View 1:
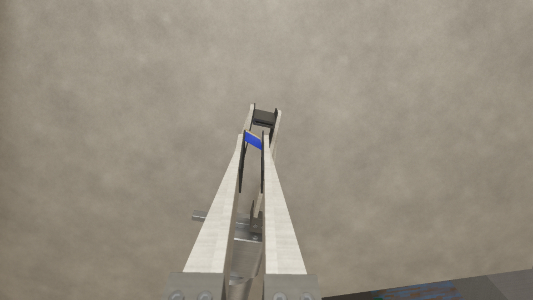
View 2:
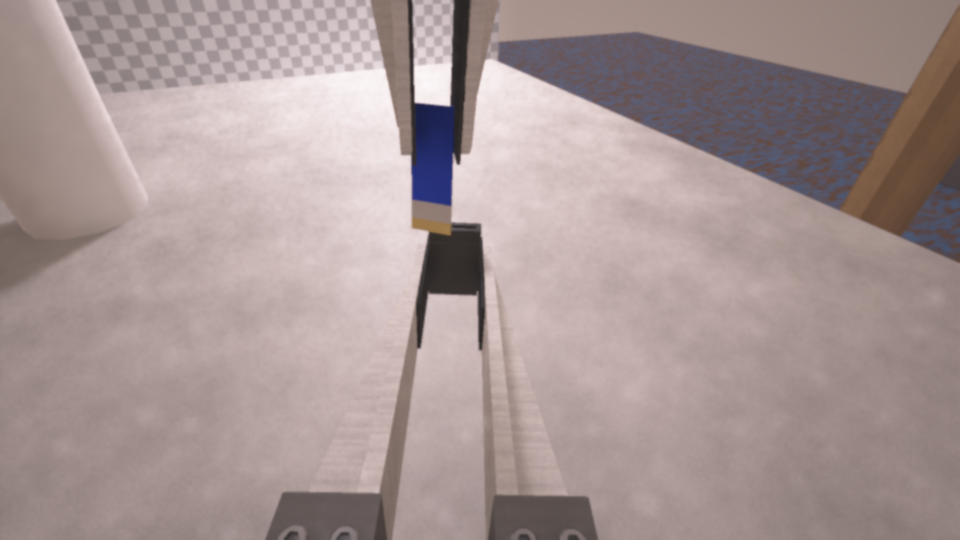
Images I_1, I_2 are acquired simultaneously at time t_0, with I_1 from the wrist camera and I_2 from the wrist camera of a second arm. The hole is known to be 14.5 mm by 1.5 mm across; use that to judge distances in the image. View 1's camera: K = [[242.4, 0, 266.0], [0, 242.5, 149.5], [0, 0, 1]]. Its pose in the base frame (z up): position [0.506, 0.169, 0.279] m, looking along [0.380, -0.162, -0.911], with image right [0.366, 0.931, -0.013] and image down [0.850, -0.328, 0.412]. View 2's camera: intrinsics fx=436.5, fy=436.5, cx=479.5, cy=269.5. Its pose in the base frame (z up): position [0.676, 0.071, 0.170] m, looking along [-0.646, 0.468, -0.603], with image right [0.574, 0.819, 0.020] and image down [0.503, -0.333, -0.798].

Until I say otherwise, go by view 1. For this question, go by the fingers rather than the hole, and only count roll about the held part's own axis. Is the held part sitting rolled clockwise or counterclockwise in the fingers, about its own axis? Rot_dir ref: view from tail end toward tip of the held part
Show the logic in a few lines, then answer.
Across its tip, its midline runs from (245, 128) to (259, 137)
Square in the fingers, that would run from (244, 132) to (260, 133)
So it's rolled about 28° clockwise
Answer: clockwise

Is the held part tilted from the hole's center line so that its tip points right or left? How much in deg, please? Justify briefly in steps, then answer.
Tip at (252, 133)
30 mm back along its center line: (252, 141)
If it were straight, that would be at (251, 148)
The difference has a component of 1.5 px right
At about 1.42 px/mm, that's 1.5 / 1.42 = 1.1 mm
Its tail end leans asin(1.1 / 30) = 2° that way, so its tip points left
Answer: left, 2 degrees

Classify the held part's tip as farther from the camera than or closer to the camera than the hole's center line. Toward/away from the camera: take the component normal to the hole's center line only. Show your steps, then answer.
View 1: tip at (252, 133), hole at (264, 123)
View 2: tip at (431, 231), hole at (455, 226)
Let g be the gap along the axis, d the offset away from view 1's camera, and s the offset to the right in view 1
s ≈ -9.4 mm
In view 1 it looks 7.3 mm out along the axis: 0.31 g + 0.95 d + 0.07 s = 7.3
In view 2 it looks -2.0 mm out along the axis: 0.86 g - 0.51 d + 0.09 s = -2.0
Solving: g = 3.0 mm, d = 7.4 mm
Answer: farther

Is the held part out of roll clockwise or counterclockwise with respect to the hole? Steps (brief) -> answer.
Across its tip, its midline runs from (245, 128) to (259, 137)
Matched to the hole, that would run from (244, 131) to (260, 134)
So it's rolled about 19° clockwise
Answer: clockwise

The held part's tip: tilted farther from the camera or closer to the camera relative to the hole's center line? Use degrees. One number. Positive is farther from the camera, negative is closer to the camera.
9

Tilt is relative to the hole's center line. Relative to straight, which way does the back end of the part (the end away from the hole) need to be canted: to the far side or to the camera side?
Far side
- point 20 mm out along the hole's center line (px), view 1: (264, 132)
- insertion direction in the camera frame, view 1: [-0.03, -0.41, 0.91]
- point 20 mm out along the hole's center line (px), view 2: (456, 173)
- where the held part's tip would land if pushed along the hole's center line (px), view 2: (431, 239)
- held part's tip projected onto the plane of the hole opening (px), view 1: (252, 131)

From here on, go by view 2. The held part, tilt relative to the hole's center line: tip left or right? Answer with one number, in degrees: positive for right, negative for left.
-1

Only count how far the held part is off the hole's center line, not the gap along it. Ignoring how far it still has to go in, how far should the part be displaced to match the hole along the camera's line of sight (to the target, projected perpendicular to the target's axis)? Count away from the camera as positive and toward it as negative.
+8.7 mm

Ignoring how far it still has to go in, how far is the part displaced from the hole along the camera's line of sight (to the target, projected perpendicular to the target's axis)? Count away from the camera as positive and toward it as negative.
-8.7 mm
